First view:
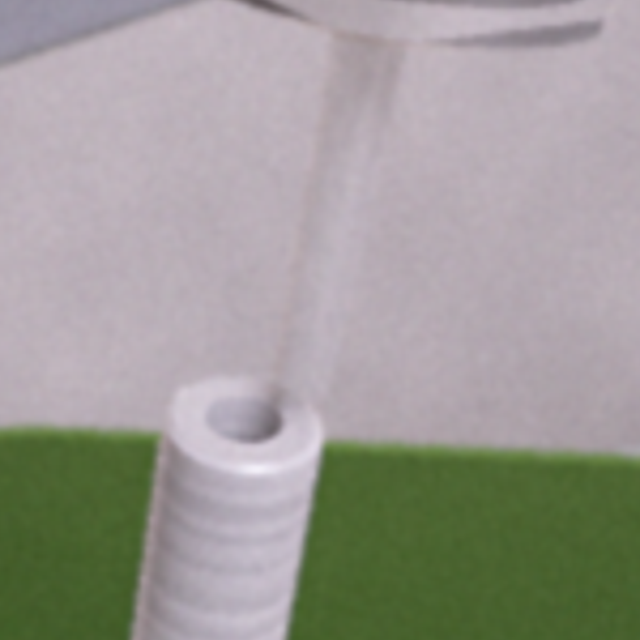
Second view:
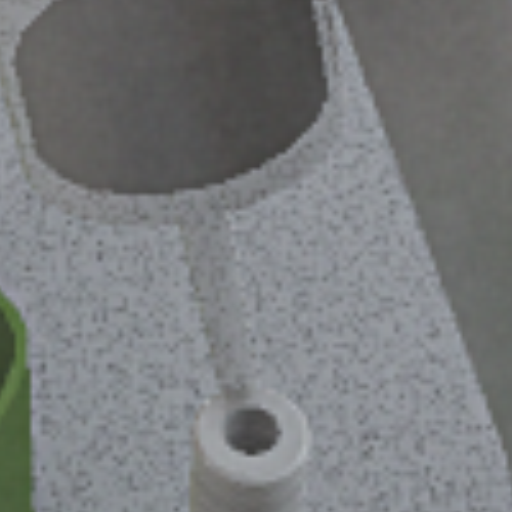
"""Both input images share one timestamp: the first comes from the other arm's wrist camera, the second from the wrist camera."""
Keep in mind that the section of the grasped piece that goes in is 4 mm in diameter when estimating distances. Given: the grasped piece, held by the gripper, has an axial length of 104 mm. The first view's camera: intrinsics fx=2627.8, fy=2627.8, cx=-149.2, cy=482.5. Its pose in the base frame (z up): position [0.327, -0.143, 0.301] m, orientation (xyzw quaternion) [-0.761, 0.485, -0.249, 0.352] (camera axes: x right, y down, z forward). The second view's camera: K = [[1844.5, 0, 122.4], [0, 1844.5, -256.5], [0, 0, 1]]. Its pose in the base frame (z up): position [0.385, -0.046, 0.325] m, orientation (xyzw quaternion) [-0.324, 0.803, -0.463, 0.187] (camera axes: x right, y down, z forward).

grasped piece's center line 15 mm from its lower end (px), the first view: (349, 138)
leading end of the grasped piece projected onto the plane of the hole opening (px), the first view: (296, 401)
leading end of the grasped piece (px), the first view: (297, 394)
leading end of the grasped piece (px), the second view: (240, 386)
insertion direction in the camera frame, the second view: [0.00, 0.87, 0.50]
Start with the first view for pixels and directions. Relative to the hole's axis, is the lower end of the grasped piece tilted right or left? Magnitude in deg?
1.3° left
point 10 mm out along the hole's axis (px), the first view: (268, 270)
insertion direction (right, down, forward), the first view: [-0.04, 0.78, 0.63]
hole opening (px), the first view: (244, 419)
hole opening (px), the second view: (251, 430)
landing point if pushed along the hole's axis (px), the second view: (240, 391)
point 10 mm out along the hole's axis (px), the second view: (255, 335)
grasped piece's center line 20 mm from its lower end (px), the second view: (192, 165)
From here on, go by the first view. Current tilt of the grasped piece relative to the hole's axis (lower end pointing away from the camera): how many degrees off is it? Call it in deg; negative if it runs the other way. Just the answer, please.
-14.3
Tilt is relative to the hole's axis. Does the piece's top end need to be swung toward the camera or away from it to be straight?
The top end needs to be swung toward the camera.
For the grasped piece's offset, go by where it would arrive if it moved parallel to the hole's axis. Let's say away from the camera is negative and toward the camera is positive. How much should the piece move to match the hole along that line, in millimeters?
+2 mm
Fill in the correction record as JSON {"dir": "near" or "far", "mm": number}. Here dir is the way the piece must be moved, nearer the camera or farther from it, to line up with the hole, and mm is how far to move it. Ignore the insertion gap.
{"dir": "near", "mm": 2}
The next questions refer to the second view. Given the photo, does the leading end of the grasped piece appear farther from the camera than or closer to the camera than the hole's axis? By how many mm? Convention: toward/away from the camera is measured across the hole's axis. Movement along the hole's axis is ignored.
3 mm farther
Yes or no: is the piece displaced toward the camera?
No
